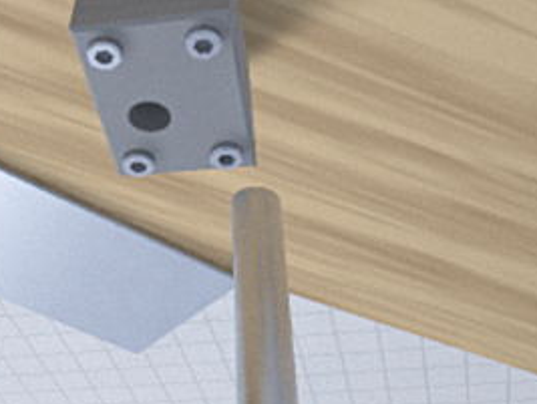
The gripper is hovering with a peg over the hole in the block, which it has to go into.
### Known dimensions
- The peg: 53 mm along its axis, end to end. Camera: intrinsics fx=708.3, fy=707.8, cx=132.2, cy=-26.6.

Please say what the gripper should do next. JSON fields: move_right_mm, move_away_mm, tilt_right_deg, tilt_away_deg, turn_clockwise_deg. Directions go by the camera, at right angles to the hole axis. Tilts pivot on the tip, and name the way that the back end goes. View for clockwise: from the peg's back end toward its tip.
{"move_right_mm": -19.0, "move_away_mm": 0.6, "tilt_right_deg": 1, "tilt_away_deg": 0, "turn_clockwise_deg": 0}
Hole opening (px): (149, 117)
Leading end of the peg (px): (256, 201)
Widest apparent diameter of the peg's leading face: 49 px
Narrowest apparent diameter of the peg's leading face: 30 px
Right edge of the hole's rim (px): (171, 117)
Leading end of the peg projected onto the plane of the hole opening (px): (249, 116)
